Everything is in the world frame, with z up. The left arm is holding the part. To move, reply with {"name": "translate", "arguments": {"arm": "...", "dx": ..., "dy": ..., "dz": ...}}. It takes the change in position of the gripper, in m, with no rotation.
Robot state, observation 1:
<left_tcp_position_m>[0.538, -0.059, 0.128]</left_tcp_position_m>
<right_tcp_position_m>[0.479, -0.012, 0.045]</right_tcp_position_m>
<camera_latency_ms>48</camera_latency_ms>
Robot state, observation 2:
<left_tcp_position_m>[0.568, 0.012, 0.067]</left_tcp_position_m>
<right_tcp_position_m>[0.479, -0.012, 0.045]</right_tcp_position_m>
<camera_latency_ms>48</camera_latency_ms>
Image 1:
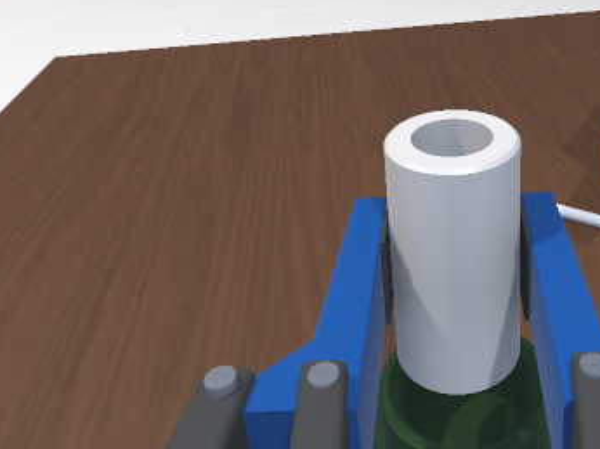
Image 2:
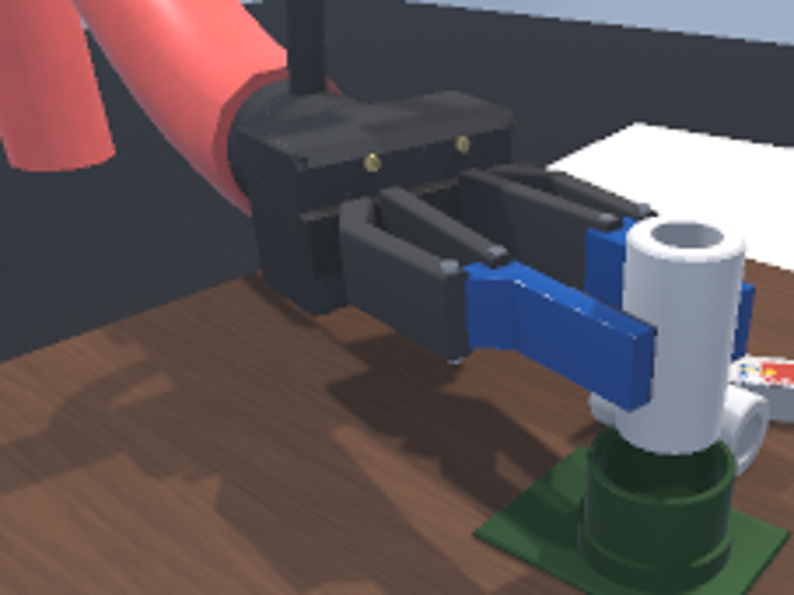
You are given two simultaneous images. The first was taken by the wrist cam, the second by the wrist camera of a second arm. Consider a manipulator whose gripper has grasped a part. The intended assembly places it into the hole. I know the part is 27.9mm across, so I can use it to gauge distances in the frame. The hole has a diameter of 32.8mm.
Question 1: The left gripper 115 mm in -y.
{"name": "translate", "arguments": {"arm": "left", "dx": 0.000, "dy": -0.115, "dz": 0.000}}

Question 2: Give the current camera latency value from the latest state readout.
48 ms

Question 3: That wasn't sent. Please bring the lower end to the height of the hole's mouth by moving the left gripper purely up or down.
{"name": "translate", "arguments": {"arm": "left", "dx": 0.000, "dy": 0.000, "dz": -0.010}}
